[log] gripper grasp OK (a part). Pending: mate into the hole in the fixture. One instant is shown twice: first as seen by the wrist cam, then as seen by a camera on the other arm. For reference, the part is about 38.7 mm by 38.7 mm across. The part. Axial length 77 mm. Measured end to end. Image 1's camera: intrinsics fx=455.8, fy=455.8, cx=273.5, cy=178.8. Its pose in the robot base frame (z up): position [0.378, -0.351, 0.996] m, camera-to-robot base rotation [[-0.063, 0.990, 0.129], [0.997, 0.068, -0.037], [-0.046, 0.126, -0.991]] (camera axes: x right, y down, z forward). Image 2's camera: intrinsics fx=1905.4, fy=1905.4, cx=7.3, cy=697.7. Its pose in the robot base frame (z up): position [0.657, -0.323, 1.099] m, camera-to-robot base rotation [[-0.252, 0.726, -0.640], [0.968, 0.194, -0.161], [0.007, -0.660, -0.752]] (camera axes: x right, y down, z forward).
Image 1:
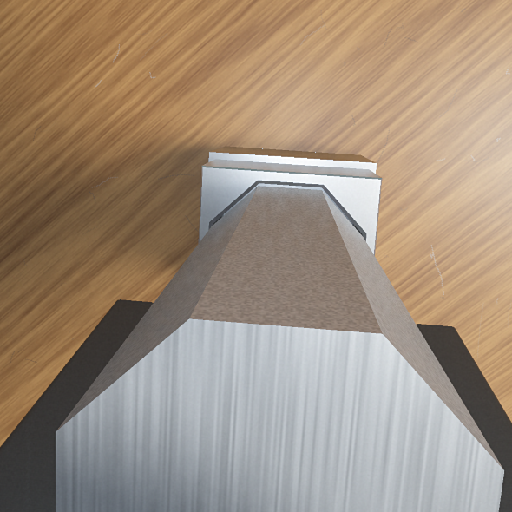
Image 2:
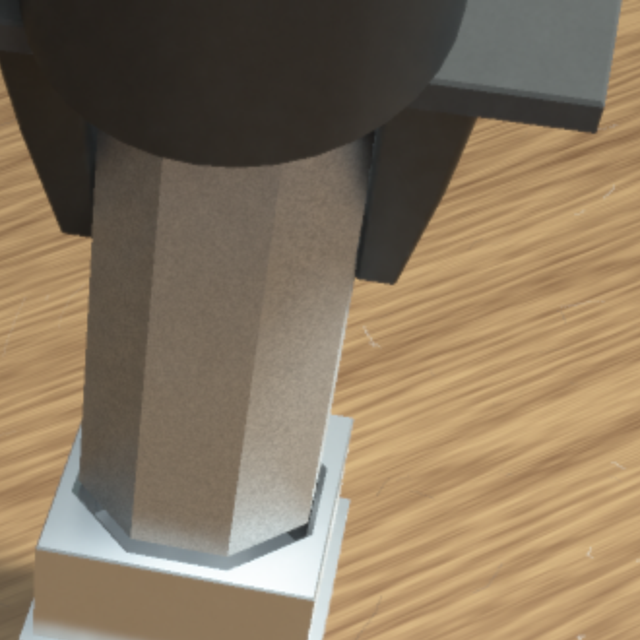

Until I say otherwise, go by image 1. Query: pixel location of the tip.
(284, 262)

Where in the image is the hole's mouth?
(285, 259)

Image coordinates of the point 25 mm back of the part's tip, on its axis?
(282, 300)

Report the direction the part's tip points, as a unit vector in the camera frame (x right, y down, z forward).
[0.04, -0.13, 0.99]

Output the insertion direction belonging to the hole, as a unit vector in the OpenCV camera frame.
[0.05, -0.13, 0.99]

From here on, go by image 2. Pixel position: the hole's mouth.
(200, 479)

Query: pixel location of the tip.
(201, 470)

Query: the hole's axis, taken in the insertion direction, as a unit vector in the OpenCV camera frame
[-0.01, 0.66, 0.75]

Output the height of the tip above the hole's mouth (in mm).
2

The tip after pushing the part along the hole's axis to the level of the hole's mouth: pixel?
(199, 479)

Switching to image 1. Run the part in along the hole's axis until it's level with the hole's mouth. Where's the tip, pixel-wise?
(285, 259)

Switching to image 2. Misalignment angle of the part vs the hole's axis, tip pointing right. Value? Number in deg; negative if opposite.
0
